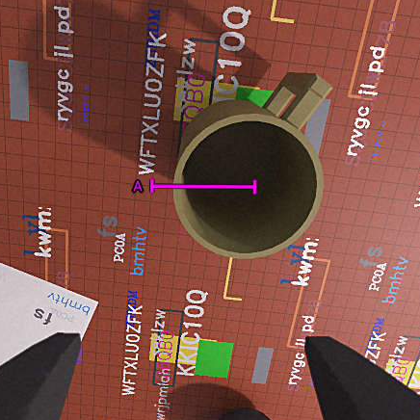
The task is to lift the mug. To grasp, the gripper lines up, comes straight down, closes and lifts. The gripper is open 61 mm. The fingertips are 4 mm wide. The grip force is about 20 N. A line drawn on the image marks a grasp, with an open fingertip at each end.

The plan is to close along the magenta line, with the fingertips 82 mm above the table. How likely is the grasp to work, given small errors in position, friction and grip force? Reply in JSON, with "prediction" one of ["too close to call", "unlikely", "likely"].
{"prediction": "likely"}
